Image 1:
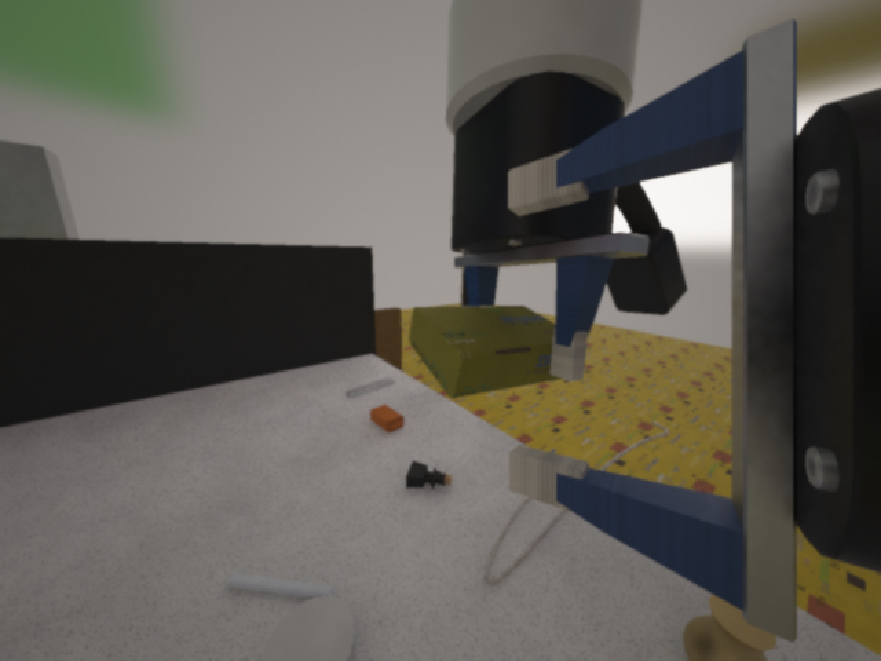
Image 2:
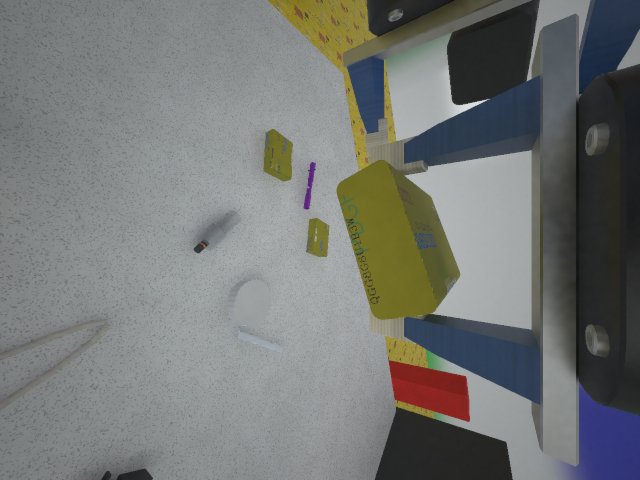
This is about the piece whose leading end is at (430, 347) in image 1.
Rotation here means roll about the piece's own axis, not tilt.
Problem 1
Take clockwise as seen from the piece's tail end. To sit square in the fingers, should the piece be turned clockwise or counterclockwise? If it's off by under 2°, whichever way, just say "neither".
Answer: clockwise

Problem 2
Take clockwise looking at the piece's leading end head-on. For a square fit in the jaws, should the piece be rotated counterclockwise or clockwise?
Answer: counterclockwise

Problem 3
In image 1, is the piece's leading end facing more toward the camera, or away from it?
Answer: toward
